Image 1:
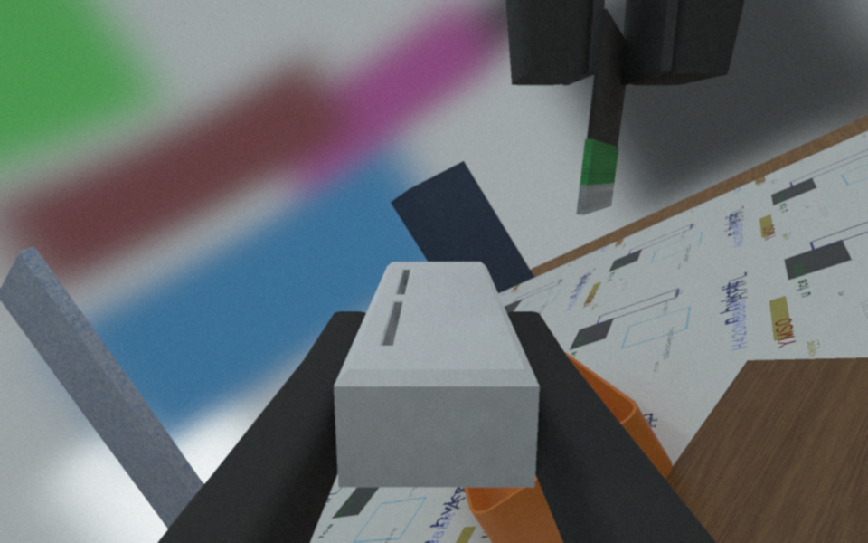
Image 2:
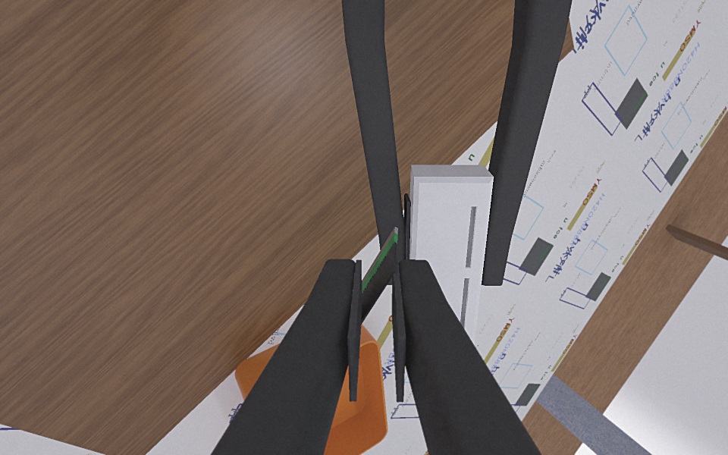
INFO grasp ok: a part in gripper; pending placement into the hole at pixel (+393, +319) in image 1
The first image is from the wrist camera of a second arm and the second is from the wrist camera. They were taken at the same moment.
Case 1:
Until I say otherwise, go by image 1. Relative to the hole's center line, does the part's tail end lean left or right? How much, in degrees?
Right, 3°
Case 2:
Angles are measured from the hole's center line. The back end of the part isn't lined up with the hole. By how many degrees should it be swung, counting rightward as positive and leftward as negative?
-3°
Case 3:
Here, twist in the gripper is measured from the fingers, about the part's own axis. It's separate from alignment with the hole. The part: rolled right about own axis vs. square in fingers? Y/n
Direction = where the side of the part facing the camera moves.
No
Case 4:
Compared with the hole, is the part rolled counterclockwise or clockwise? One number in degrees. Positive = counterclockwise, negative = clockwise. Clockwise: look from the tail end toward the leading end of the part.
-28
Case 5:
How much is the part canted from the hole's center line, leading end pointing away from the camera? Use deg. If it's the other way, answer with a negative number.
-1
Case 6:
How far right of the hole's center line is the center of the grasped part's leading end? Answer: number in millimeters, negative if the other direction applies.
32
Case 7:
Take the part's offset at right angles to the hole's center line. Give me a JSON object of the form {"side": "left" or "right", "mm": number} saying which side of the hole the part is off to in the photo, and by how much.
{"side": "right", "mm": 32}
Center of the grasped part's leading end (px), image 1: [595, 209]
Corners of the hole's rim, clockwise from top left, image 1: [394, 300], [403, 300], [392, 345], [381, 345]
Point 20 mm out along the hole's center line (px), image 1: [391, 199]
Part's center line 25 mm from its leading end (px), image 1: [617, 37]
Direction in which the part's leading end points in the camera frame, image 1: [-0.06, 0.98, 0.21]
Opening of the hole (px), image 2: [470, 238]
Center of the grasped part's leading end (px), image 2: [378, 256]
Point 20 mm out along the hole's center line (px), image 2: [484, 266]
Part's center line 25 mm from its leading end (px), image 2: [372, 303]
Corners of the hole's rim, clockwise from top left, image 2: [471, 206], [476, 207], [470, 267], [465, 267]
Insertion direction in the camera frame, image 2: [0.03, -0.39, 0.92]
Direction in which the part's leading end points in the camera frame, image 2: [0.09, -0.39, 0.92]
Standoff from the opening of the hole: 19 mm
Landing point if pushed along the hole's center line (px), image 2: [378, 231]
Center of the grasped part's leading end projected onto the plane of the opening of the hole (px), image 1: [588, 324]
